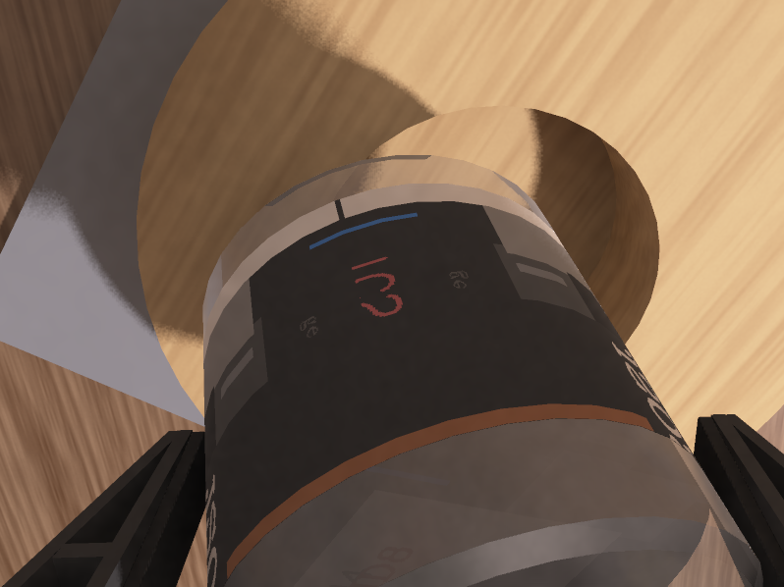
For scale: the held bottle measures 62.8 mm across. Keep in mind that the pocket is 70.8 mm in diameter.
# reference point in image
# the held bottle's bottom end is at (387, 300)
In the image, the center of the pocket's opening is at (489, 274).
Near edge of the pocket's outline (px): (464, 109)
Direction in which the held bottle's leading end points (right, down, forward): [-0.25, -0.57, 0.78]
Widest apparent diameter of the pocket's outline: 347 px
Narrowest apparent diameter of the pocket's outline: 303 px
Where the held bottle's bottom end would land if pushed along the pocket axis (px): (385, 254)
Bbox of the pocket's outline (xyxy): [315, 107, 659, 413]
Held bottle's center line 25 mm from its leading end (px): (420, 410)
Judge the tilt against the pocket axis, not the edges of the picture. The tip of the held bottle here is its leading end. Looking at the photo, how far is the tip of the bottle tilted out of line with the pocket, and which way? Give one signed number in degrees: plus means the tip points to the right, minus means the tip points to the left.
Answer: -7.8°
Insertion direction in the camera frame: [-0.08, -0.40, 0.91]
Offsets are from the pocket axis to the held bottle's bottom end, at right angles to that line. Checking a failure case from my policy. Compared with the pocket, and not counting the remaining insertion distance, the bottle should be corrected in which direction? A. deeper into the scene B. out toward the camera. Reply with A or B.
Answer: A
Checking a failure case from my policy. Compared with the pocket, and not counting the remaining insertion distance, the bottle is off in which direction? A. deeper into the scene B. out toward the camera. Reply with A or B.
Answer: B
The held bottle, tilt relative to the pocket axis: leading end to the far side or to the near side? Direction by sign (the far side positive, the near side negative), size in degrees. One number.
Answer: -14.2
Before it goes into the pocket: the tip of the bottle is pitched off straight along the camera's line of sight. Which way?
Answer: Toward the lens
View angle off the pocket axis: 29.4 deg
